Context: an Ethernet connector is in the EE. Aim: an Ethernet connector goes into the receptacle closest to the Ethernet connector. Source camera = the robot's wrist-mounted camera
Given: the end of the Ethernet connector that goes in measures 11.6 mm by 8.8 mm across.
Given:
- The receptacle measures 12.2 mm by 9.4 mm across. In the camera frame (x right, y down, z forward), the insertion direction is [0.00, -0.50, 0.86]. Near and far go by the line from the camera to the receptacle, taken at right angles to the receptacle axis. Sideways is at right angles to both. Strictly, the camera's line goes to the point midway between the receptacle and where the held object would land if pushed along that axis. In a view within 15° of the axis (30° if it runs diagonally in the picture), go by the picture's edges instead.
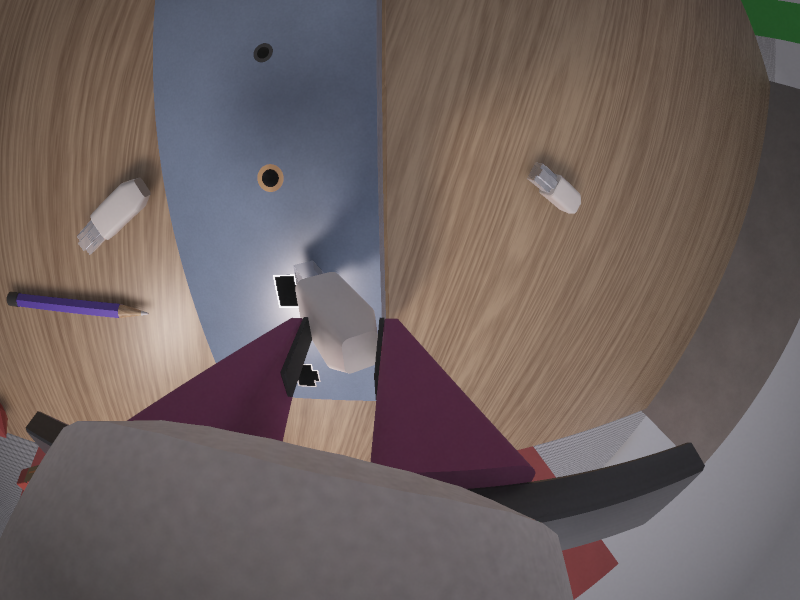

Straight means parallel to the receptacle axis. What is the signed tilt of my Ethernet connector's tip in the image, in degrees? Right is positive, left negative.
-24°

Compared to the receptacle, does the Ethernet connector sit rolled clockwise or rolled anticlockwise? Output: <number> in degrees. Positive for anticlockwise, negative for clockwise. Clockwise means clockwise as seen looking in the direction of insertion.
0

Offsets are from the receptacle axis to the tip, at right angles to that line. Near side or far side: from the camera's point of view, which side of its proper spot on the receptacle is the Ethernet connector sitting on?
Near side

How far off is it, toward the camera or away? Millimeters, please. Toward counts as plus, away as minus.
+10.9 mm

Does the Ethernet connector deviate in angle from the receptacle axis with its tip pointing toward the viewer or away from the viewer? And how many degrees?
Away, 20°
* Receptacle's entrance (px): [286, 291]
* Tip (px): [305, 278]
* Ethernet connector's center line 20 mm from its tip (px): [325, 305]
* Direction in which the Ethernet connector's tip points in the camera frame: [-0.51, -0.42, 0.75]
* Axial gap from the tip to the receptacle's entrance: 4.2 mm
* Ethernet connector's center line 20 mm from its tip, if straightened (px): [287, 311]
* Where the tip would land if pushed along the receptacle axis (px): [308, 273]
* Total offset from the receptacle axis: 11.4 mm
